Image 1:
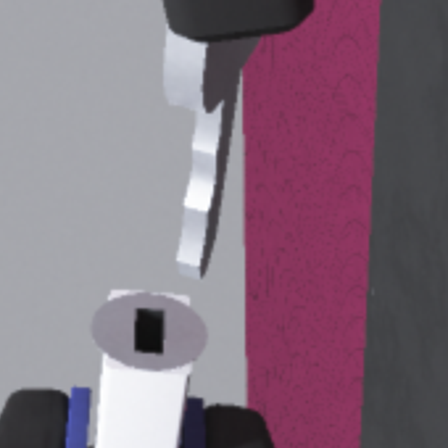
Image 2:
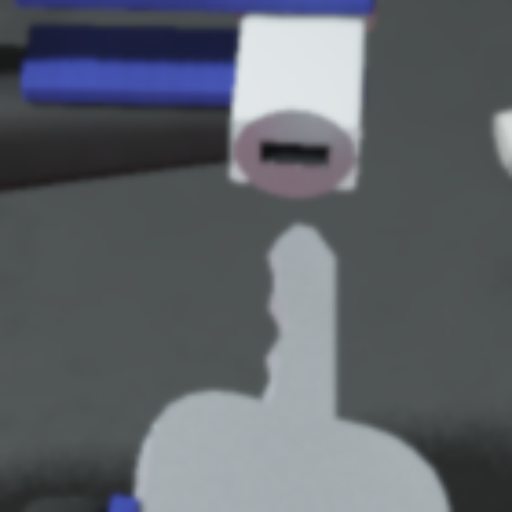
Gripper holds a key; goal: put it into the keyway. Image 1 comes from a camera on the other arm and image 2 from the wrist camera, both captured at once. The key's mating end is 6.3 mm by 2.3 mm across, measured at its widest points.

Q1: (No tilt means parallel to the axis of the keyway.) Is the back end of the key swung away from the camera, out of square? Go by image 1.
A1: Yes
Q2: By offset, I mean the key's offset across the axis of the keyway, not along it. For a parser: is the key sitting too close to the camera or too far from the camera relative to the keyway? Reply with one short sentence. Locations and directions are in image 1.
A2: It is too far from the camera.
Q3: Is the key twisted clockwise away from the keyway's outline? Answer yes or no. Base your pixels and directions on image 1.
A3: Yes
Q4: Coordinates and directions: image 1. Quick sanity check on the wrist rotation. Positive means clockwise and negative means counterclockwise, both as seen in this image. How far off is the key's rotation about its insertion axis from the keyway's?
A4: 18°
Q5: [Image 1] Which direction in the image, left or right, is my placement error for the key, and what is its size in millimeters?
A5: Right, 4 mm
